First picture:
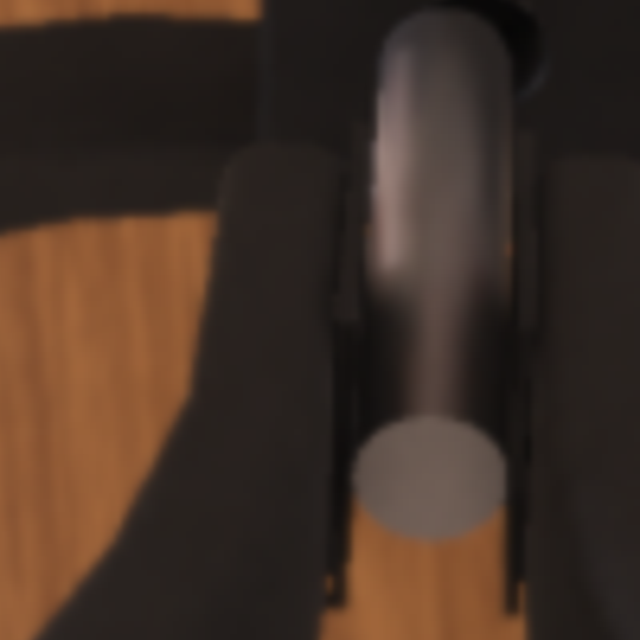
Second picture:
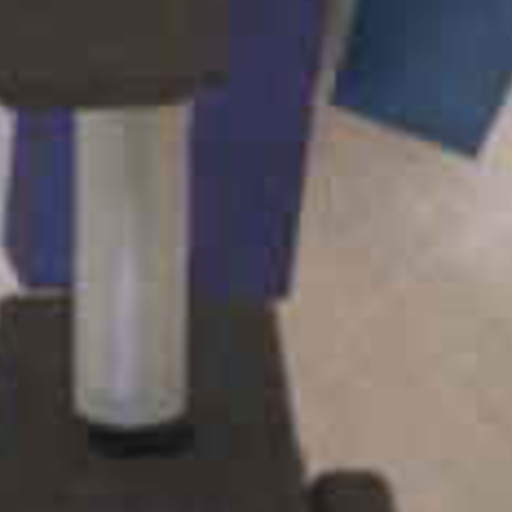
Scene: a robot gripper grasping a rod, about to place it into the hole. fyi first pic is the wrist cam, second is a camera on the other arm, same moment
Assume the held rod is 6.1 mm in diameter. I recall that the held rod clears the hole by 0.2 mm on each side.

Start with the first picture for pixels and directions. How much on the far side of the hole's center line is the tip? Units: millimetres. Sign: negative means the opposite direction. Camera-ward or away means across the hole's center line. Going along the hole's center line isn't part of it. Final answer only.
-0.6
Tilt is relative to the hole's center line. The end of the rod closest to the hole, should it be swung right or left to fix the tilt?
It should be swung right.
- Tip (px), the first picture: (444, 62)
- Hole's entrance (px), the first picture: (479, 51)
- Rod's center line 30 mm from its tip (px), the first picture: (430, 469)
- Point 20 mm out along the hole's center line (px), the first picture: (455, 297)
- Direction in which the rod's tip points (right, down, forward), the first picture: [0.02, -0.42, 0.91]
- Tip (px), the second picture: (129, 405)
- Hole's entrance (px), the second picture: (141, 433)
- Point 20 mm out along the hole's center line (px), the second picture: (146, 96)
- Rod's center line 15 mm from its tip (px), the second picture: (132, 147)
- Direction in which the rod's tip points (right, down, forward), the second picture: [-0.01, 0.98, 0.19]
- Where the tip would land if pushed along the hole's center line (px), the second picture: (128, 444)
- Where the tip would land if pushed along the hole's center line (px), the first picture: (447, 36)
